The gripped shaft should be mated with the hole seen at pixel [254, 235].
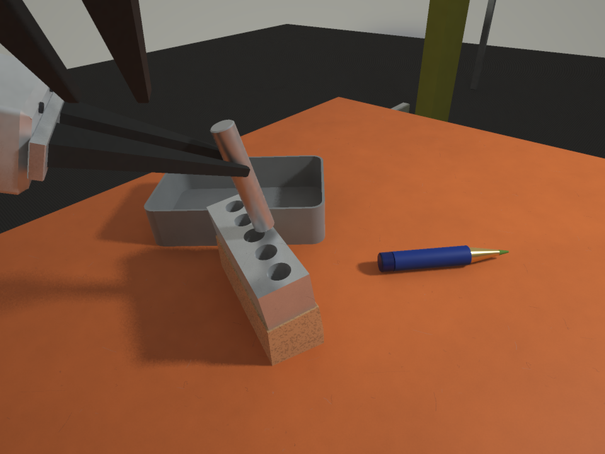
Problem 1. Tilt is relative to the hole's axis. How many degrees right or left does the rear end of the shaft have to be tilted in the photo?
6° right.
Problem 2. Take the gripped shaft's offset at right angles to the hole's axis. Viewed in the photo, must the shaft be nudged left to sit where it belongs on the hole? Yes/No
Yes
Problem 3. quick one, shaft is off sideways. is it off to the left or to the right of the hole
to the right
